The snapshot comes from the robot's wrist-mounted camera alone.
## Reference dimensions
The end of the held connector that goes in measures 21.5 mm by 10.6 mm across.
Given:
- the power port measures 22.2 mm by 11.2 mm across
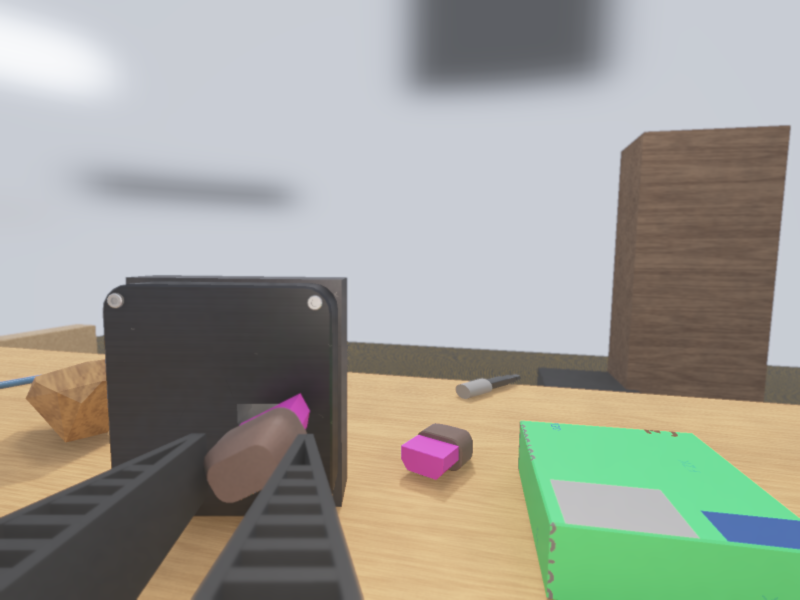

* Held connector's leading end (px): [278, 422]
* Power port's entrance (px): [270, 420]
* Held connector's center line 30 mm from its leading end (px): [247, 467]
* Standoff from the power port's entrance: 7.5 mm
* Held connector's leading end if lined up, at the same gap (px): [263, 428]
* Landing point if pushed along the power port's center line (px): [284, 413]

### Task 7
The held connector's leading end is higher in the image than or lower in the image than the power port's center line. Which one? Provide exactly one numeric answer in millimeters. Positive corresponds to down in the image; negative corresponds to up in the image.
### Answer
-2.2

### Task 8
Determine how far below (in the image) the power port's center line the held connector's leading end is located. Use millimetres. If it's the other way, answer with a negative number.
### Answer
-2.2

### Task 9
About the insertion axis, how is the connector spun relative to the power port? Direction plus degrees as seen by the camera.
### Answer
CCW 28°

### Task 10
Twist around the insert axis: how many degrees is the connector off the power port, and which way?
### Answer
28°, counterclockwise

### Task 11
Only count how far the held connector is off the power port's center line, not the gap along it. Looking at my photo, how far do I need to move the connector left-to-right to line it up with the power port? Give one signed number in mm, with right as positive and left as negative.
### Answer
-5.0 mm

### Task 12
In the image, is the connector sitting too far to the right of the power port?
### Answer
Yes
